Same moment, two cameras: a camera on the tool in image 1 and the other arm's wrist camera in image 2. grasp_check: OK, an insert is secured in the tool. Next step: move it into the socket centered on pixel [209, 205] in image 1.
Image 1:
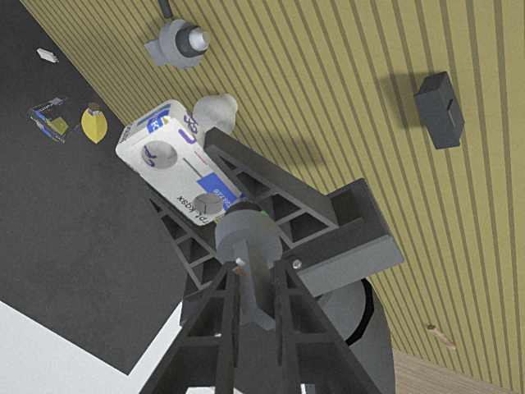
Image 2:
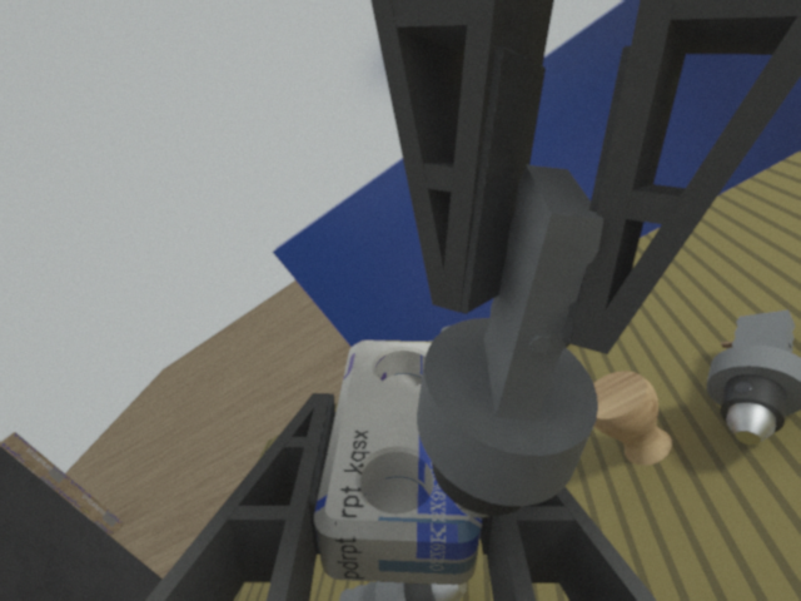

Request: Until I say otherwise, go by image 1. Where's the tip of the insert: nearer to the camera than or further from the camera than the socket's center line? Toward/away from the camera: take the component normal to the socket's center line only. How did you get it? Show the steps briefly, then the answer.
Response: Image 1: leading end at (241, 203), socket at (209, 205)
Image 2: leading end at (474, 500), socket at (396, 478)
Let g be the gap along the axis, d the offset away from image 1's camera, and s the offset to the right in image 1
s ≈ 15.3 mm
In image 1 it looks -1.7 mm out along the axis: 0.7 g + 0.71 d - 0.05 s = -1.7
In image 2 it looks -4.1 mm out along the axis: 0.62 g - 0.61 d - 0.49 s = -4.1
Solving: g = 2.1 mm, d = -3.4 mm
So: Nearer

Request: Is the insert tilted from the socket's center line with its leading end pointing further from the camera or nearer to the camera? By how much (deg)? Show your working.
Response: Leading end at (241, 203)
50 mm back along its center line: (257, 295)
If it were straight, that would be at (245, 299)
The difference has a component of 3.3 px nearer to the camera
At about 1.48 px/mm, that's 3.3 / 1.48 = 2.2 mm
Its rear end leans asin(2.2 / 50) = 3° that way, so its leading end points further from the camera
So: Further, 3 degrees

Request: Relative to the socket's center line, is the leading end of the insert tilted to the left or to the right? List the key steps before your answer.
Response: Leading end at (241, 203)
50 mm back along its center line: (257, 295)
If it were straight, that would be at (245, 299)
The difference has a component of 11.9 px to the right
At about 2.77 px/mm, that's 11.9 / 2.77 = 4.3 mm
Its rear end leans asin(4.3 / 50) = 5° that way, so its leading end points to the left
So: Left
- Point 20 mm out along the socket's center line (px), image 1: (207, 237)
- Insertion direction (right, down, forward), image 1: [-0.08, -0.68, 0.73]
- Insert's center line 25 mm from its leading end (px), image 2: (501, 401)
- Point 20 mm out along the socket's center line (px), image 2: (395, 402)
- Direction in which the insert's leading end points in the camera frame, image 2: [-0.09, 0.83, 0.55]
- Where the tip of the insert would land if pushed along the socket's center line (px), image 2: (473, 507)
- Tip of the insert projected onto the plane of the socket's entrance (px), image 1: (241, 200)

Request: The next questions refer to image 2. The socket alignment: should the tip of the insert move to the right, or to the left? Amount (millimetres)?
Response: Left, 14.8 mm

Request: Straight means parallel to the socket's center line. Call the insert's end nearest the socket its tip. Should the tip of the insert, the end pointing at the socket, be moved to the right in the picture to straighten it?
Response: Yes
